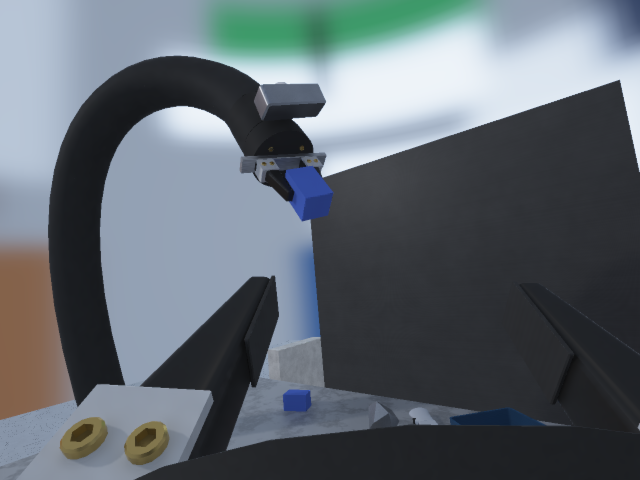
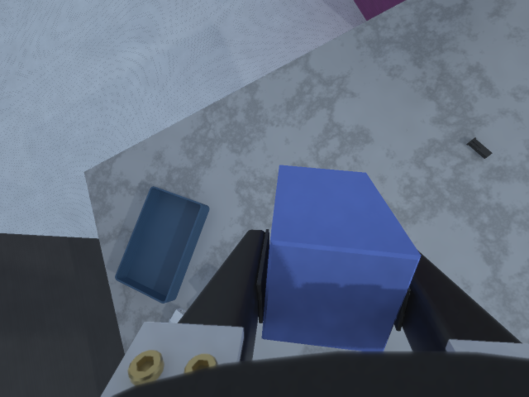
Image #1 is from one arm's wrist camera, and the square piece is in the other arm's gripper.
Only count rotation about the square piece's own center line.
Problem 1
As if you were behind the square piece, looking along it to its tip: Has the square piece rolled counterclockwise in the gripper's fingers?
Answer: No
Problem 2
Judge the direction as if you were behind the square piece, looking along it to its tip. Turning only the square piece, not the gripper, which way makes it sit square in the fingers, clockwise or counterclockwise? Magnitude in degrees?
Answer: Counterclockwise, 5 deg
